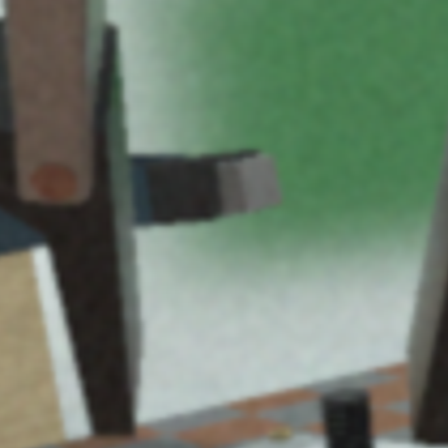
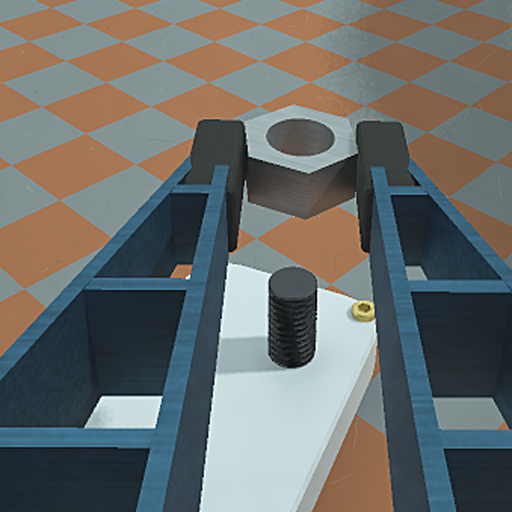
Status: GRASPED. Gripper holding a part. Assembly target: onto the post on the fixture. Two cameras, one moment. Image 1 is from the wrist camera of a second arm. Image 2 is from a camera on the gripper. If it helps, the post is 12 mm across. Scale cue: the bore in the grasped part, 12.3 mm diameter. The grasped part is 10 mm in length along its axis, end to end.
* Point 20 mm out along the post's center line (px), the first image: [334, 303]
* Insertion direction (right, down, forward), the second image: [-0.02, 0.87, 0.50]
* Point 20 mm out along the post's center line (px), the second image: [293, 212]
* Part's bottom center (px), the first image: [232, 212]
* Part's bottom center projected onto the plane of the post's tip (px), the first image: [257, 399]
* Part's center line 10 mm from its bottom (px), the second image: [300, 137]
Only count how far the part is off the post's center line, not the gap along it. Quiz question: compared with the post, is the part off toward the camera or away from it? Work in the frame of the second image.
Toward it
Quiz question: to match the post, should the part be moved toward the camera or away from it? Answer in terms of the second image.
Away from it
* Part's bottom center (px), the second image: [298, 182]
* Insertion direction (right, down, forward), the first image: [0.12, 0.94, 0.31]
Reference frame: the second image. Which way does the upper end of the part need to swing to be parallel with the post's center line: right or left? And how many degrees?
2° left
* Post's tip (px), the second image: [292, 281]
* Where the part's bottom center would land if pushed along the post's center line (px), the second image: [295, 345]
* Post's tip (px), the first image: [344, 393]
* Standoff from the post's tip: 41 mm
